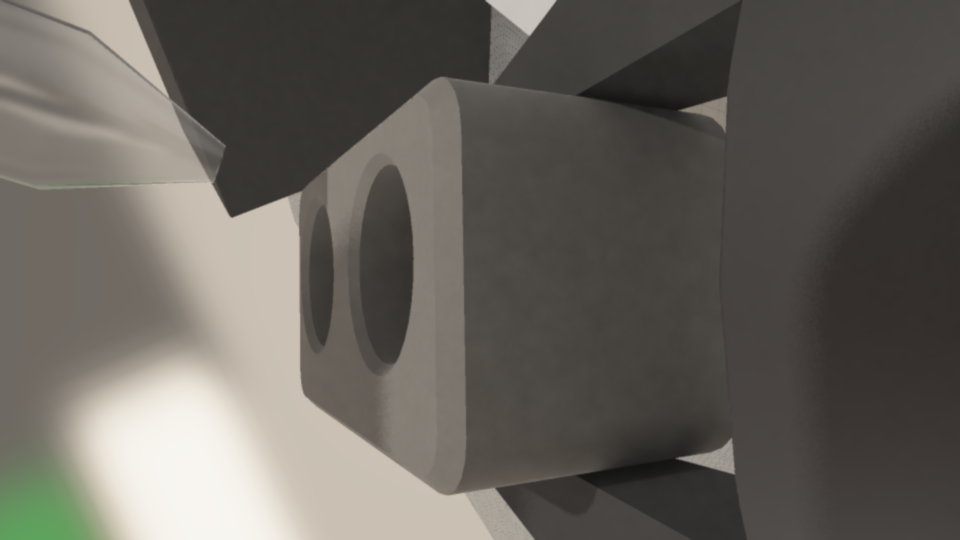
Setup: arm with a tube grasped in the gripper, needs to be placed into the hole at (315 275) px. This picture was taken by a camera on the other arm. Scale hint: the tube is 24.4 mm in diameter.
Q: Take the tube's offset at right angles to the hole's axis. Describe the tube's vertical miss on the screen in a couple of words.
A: Too far up
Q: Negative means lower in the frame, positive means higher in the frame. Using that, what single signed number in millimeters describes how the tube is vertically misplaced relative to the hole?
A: +18.1 mm
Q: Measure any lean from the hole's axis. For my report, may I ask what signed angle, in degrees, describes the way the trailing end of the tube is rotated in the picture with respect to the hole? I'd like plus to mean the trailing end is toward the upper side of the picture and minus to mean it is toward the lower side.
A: +17°
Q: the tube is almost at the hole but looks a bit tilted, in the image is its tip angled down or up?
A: its tip is angled down.
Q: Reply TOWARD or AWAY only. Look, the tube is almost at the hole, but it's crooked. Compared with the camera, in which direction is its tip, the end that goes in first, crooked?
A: TOWARD
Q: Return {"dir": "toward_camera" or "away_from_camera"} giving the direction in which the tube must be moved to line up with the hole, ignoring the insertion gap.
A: {"dir": "away_from_camera"}
